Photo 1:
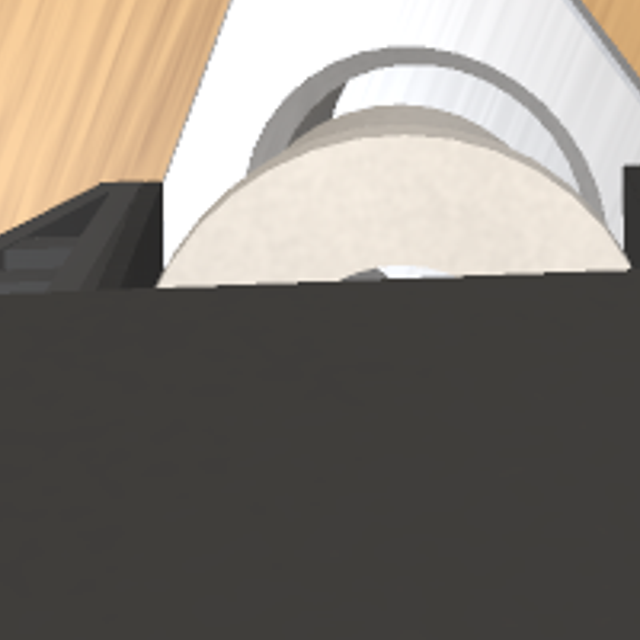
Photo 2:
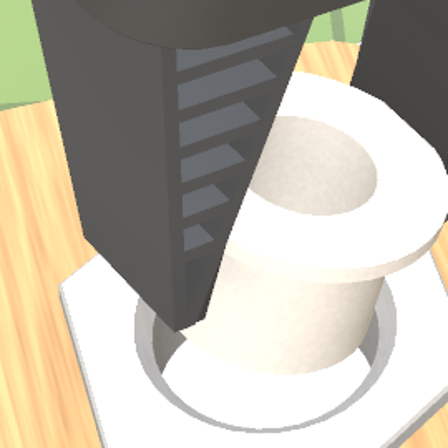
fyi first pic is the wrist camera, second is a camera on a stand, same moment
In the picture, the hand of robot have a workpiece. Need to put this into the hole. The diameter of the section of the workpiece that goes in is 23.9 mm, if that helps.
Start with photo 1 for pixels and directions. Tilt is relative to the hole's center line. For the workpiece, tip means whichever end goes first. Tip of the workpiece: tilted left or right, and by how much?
Left by 17°
